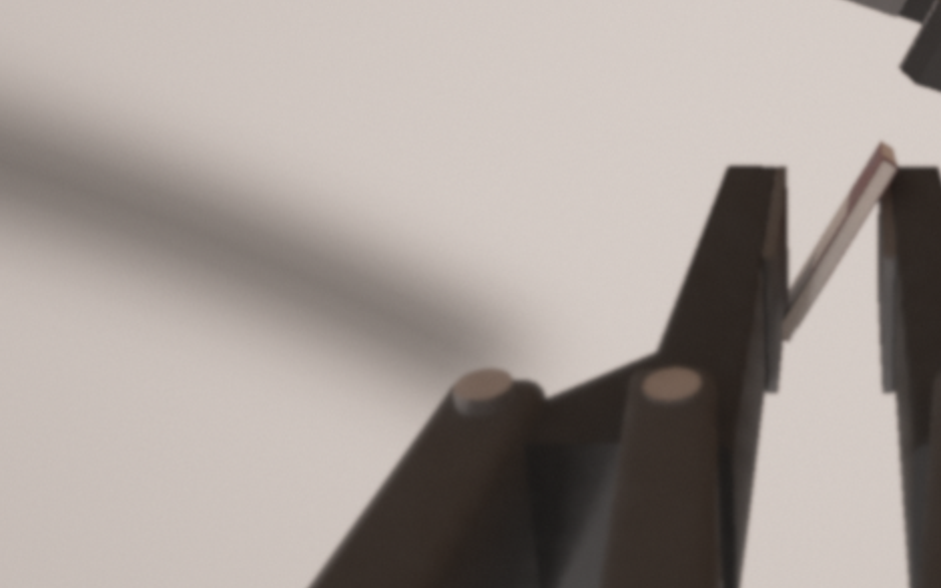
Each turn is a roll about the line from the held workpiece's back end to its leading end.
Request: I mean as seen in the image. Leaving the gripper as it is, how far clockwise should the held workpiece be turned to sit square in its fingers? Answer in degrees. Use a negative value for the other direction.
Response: -32

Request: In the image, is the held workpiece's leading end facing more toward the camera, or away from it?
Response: away
